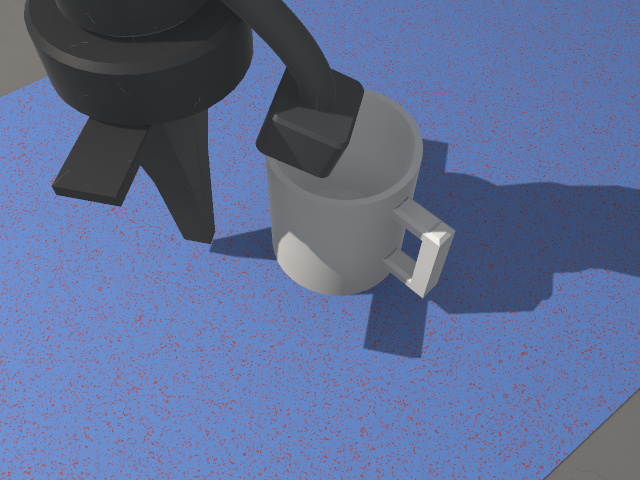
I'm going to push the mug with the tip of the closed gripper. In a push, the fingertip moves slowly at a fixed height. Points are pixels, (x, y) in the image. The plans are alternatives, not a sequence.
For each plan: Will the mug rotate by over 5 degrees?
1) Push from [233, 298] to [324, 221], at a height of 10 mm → Yes
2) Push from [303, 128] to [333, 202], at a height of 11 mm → No
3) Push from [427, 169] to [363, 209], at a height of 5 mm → Yes
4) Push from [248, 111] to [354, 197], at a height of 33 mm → Yes
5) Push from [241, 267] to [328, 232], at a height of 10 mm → Yes
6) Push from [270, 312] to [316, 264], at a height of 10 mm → No
